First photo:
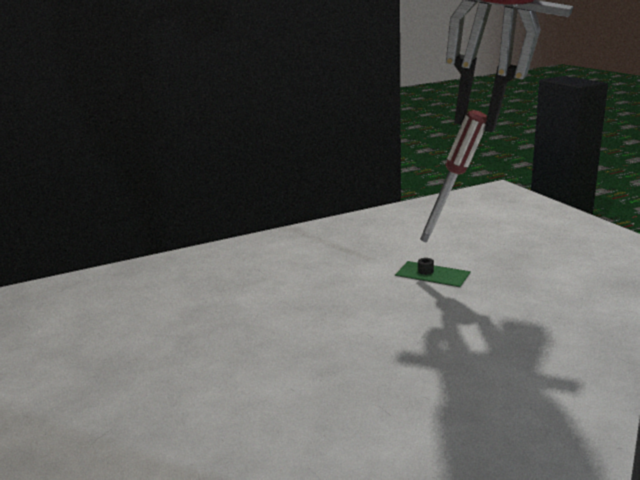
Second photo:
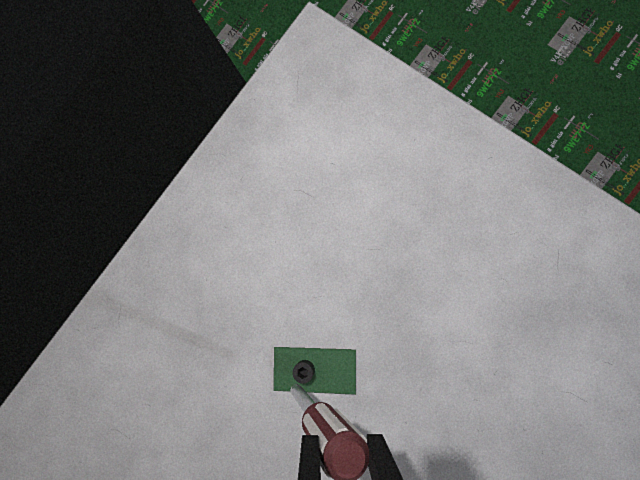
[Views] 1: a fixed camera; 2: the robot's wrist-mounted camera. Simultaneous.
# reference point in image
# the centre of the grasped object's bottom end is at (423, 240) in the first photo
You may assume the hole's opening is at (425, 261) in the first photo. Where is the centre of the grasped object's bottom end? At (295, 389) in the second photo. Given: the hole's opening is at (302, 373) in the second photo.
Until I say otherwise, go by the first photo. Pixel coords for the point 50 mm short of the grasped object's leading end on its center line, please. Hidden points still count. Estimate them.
(442, 198)
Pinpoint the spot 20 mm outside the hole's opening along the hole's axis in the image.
(426, 243)
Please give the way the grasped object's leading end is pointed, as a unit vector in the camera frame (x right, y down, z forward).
[-0.29, 0.83, 0.48]
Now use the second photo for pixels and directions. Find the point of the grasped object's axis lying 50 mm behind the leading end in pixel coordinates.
(308, 406)
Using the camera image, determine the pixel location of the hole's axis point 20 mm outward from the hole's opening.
(297, 379)
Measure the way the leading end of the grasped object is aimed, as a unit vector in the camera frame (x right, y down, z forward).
[-0.22, 0.15, 0.96]
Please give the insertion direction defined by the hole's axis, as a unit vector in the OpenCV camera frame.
[0.14, 0.10, 0.99]
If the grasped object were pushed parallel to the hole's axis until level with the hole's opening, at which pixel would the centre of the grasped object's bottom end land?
(302, 380)
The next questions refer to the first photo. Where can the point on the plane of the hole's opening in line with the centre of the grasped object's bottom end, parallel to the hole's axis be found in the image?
(423, 263)
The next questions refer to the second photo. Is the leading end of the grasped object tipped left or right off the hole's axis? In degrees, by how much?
Left, 20.6°
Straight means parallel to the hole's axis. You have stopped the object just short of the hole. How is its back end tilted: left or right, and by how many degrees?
Right, 20.6°
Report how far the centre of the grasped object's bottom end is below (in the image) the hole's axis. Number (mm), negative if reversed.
6.2
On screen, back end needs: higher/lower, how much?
Lower, 3.1°
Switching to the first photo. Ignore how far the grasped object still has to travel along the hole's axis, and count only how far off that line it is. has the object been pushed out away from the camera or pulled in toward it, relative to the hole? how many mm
pulled in toward the camera, 5.7 mm
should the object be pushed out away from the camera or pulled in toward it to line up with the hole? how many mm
pushed out away from the camera, 5.7 mm
